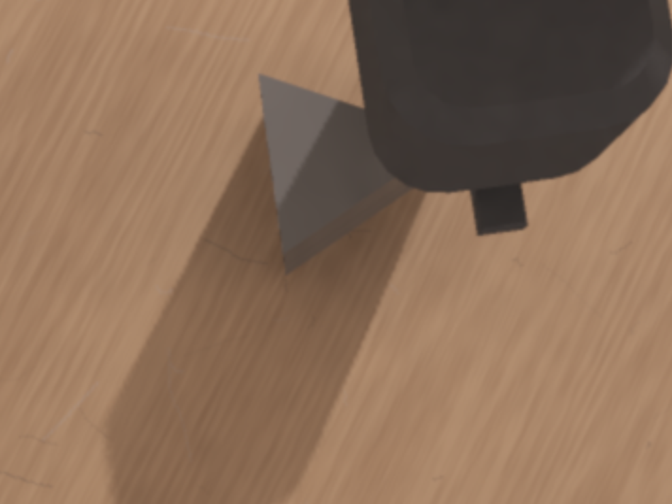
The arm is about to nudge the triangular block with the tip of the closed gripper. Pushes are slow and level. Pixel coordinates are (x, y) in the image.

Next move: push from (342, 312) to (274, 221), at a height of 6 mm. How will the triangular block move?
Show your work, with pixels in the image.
In the image, it goes mostly up.
The center of mass is at (329, 171). Projected to the push's height, it's at (328, 183).
The push's line passes left of the center of mass.
Pushing up, left of the center of mass, turns it clockwise.
Answer: It slides, and turns clockwise by about 50° (seen from above).
